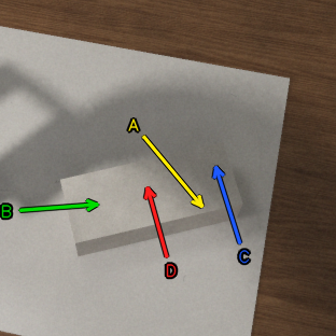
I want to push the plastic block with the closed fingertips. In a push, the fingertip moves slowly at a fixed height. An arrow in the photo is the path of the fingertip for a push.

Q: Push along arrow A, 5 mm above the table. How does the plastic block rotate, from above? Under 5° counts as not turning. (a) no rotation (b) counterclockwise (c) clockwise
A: c
